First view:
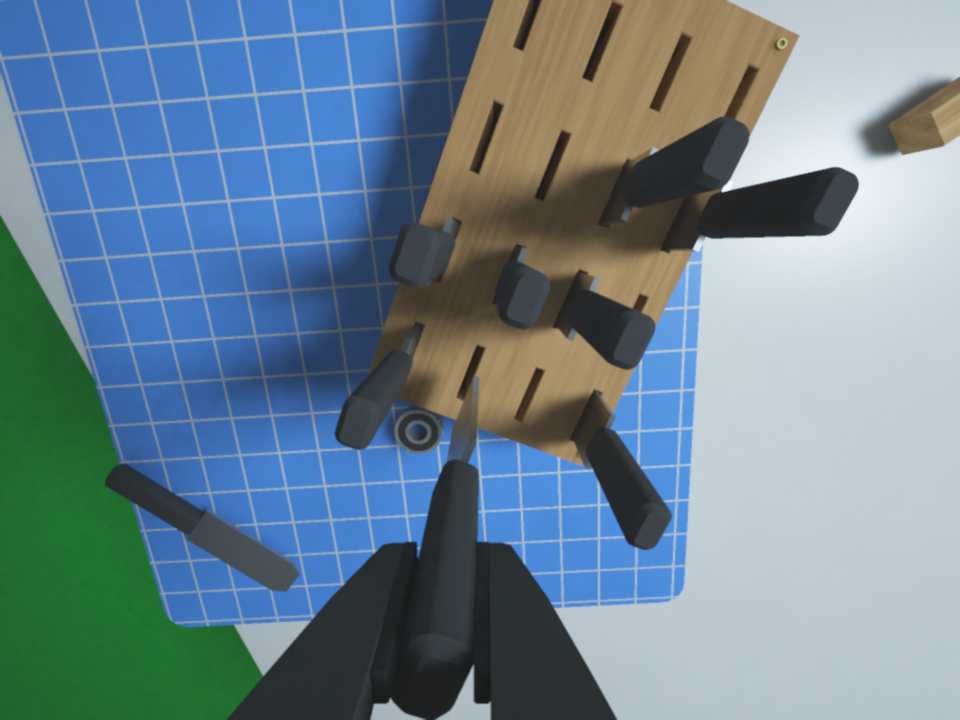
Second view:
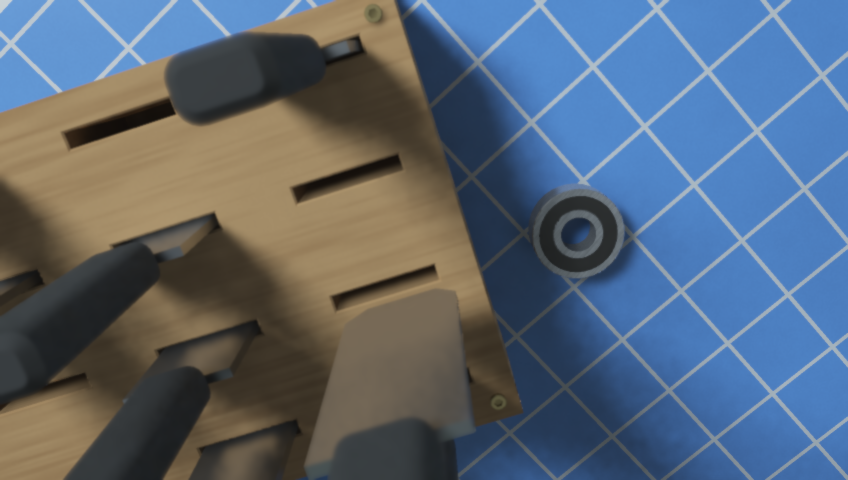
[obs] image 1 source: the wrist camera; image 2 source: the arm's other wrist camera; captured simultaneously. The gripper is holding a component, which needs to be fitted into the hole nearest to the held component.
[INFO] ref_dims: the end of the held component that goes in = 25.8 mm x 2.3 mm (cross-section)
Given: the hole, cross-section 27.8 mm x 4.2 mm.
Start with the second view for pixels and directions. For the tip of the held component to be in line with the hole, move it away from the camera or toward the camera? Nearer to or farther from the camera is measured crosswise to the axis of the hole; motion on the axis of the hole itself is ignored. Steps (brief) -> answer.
The second view: tip at (402, 300), hole at (385, 288)
The first view: tip at (466, 397), hole at (469, 373)
Let g be the gap along the axis, d the offset away from the second view's camera, and s the offset to the right in the second view
s ≈ 4.4 mm
In the second view it looks 2.3 mm out along the axis: 0.3 g + 0.95 d - 0.03 s = 2.3
In the first view it looks 10.4 mm out along the axis: 0.29 g - 0.58 d + 0.76 s = 10.4
Solving: g = 18.1 mm, d = -3.1 mm
Answer: Away
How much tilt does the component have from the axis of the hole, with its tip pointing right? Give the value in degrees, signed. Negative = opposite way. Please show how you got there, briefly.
Tip at (402, 300)
50 mm back along its center line: (394, 392)
If it were straight, that would be at (396, 392)
The difference has a component of 2.1 px left
At about 5.79 px/mm, that's 2.1 / 5.79 = 0.4 mm
Its back end leans asin(0.4 / 50) = 0° that way
Answer: 0
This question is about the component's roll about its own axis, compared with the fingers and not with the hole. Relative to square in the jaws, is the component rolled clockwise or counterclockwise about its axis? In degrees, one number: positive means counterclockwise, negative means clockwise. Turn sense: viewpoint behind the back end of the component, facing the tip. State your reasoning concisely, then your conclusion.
Across its tip, its midline runs from (368, 311) to (436, 290)
Square in the fingers, that would run from (374, 322) to (430, 279)
So it's rolled about 21° clockwise
Answer: -21
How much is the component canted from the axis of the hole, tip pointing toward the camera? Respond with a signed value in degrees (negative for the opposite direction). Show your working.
If it were straight, the component would be seen about 18° from end-on
It's seen about 18° from end-on
Its back end leans 18 - 18 = 0°
Answer: 0
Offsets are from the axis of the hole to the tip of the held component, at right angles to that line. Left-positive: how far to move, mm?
4.4 mm
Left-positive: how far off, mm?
-4.4 mm
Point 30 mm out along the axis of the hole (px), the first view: (467, 395)
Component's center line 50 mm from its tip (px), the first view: (459, 449)
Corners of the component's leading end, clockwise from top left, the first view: (472, 379), (474, 380), (460, 414), (458, 414)
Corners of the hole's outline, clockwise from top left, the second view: (331, 296), (434, 265), (439, 280), (336, 311)
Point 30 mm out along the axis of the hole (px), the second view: (379, 329)
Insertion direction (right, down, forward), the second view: [-0.01, -0.25, 0.97]
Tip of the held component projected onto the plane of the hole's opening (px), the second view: (403, 278)
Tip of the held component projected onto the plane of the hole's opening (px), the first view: (468, 384)
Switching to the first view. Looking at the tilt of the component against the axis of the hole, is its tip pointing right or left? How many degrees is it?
0 degrees
